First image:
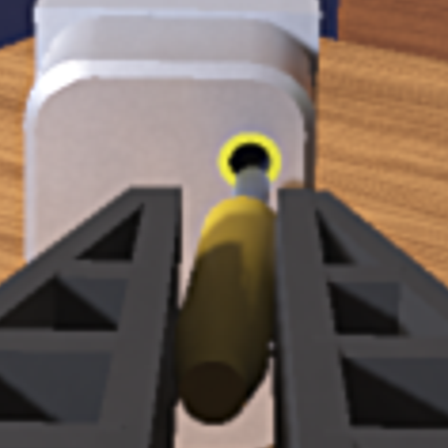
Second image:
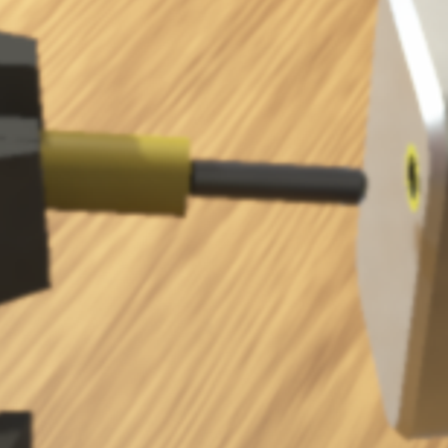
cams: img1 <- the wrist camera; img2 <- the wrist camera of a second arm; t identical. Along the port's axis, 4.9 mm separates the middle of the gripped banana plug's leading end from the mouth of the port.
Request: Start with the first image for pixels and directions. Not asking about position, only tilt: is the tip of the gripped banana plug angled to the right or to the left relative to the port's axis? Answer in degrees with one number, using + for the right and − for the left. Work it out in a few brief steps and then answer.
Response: Tip at [253, 183]
50 mm back along its center line: [218, 362]
If it were straight, that would be at [256, 415]
The difference has a component of 37.0 px to the left
At about 12.7 px/mm, that's 37.0 / 12.7 = 2.9 mm
Its back end leans asin(2.9 / 50) = 3° that way, so its tip points to the right
So: 3

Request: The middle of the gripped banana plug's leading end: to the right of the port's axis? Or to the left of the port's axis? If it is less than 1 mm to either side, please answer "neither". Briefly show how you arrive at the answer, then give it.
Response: Tip at [253, 183], port at [249, 161]
Gap along the axis ≈ 4.9 mm
Pushed straight in, it lands at [252, 167]
Its miss has a component of 2.7 px to the right
Scale that way ≈ 9.05 px/mm
Offset = 2.7 / 9.05 = 0.3 mm
So: neither

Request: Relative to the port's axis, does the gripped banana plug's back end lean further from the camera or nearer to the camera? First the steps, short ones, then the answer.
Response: If it were straight, the gripped banana plug would be seen about 22° from end-on
It's seen about 17° from end-on
Its back end leans 22 - 17 = 5° nearer to the camera, so its tip points further from the camera
So: Nearer
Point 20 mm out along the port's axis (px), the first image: [250, 233]
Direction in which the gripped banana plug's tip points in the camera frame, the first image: [0.05, -0.18, 0.98]
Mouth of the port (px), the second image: [412, 177]
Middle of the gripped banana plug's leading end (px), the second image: [364, 187]
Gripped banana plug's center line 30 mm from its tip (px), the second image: [65, 171]
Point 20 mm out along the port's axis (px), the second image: [215, 188]
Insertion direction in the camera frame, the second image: [0.99, -0.06, 0.12]
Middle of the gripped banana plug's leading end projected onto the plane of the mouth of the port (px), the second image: [412, 184]
